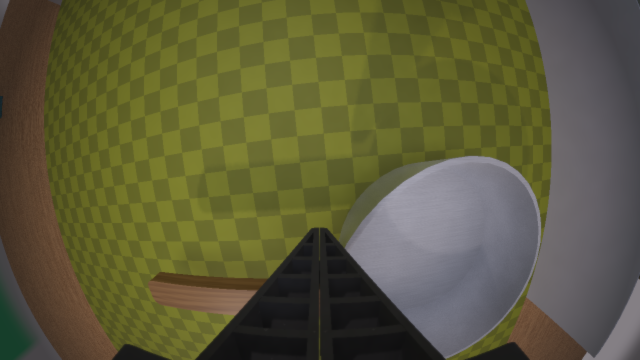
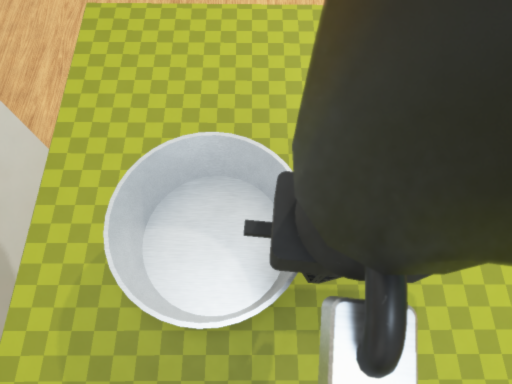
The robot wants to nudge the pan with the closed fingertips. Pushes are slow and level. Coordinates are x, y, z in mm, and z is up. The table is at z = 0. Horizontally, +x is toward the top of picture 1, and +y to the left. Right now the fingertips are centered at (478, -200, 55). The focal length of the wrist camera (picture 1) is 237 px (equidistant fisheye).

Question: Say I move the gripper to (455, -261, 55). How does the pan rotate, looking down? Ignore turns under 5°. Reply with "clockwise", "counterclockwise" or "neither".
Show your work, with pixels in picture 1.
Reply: The push goes from (319, 242) to (413, 270).
In picture 1, it goes mostly right.
The center of mass is at (423, 259). Projected to the push's height, it's at (440, 278).
The push's line passes through the center of mass.
Pushing right, through the center of mass, slides it with almost no turn.
Answer: neither
